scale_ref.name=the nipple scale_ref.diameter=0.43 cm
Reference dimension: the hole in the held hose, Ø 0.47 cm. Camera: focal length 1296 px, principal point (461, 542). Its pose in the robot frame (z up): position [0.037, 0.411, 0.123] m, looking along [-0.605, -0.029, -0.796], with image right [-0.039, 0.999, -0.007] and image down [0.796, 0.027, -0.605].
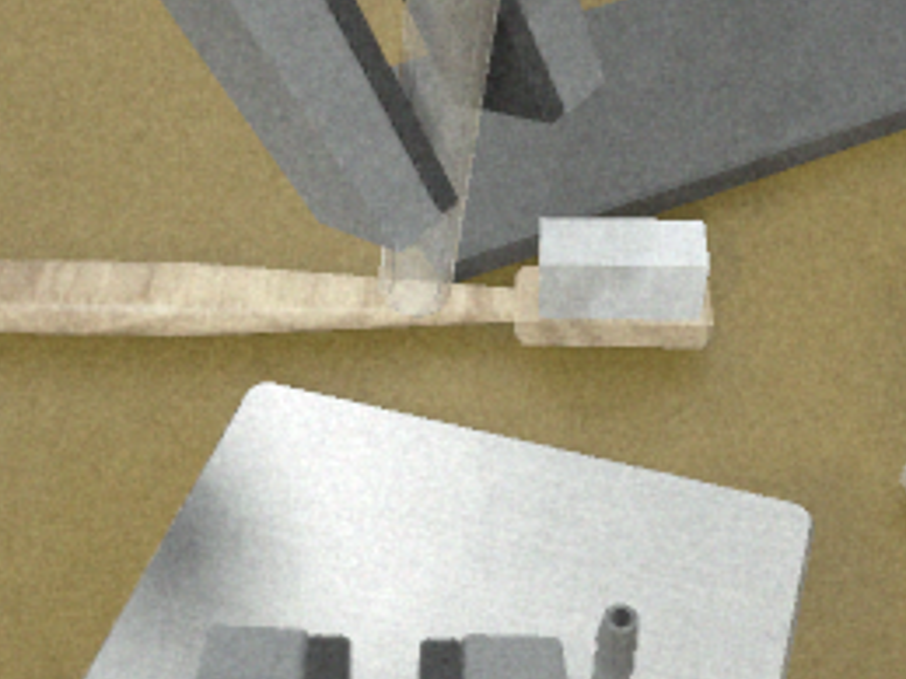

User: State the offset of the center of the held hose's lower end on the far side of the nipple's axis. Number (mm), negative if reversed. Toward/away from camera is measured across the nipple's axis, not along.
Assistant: 26
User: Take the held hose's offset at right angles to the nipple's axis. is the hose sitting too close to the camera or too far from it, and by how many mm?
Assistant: too far from the camera, 26 mm
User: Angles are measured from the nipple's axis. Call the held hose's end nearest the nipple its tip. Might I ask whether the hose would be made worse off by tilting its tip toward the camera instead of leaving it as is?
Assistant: No
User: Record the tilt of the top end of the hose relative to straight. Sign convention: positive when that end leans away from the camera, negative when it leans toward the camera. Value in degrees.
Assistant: -7°
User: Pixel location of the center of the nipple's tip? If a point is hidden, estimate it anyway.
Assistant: (620, 618)
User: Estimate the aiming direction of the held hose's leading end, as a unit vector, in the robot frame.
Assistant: [-0.12, -0.13, -0.98]
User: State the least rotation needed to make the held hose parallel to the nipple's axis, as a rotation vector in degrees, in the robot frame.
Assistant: [8, -7, 0]
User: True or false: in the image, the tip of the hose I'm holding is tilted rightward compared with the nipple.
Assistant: False
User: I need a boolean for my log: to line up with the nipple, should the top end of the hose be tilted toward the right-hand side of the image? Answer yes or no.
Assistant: no
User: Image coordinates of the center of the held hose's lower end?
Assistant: (414, 289)
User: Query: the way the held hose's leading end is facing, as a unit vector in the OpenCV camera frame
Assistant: [-0.12, 0.49, 0.86]
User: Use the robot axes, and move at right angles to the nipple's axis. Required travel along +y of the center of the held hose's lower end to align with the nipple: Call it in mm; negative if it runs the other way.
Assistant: 21
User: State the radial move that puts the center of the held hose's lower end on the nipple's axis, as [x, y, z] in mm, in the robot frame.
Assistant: [26.1, 20.9, 0.0]
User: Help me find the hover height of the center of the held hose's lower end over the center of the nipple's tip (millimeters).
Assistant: 18 mm
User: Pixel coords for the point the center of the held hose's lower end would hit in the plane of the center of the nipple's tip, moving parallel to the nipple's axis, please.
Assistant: (420, 413)
